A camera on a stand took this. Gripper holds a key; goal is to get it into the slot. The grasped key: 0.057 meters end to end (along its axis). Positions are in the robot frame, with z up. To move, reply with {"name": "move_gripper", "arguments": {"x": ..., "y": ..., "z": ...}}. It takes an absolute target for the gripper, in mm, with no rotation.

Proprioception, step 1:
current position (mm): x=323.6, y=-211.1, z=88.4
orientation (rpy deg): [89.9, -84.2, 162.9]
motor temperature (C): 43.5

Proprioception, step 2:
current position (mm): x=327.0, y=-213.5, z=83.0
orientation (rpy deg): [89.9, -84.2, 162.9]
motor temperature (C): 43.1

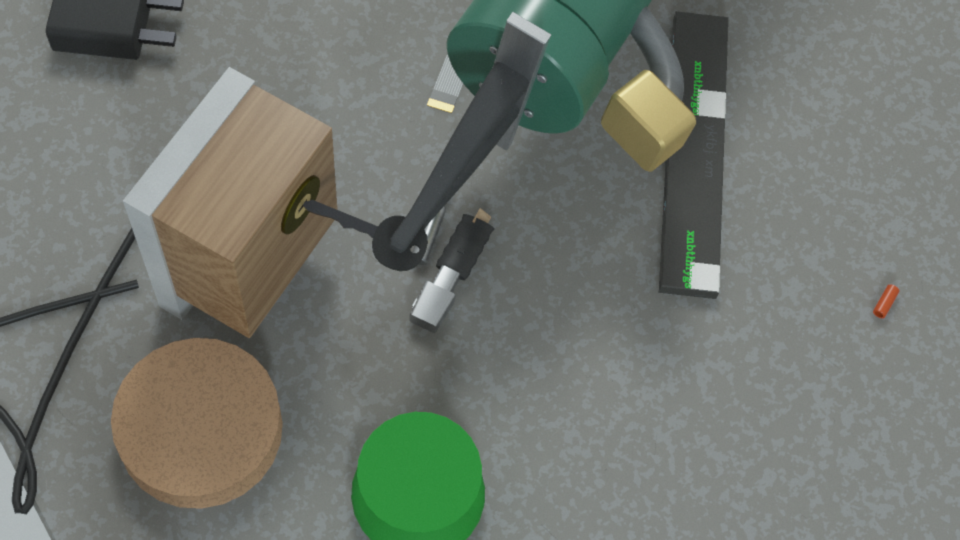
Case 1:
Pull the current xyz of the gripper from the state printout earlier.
x=327.0, y=-213.5, z=83.0
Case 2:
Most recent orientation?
[89.9, -84.2, 162.9]
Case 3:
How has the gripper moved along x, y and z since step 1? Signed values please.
x=3.4, y=-2.4, z=-5.4
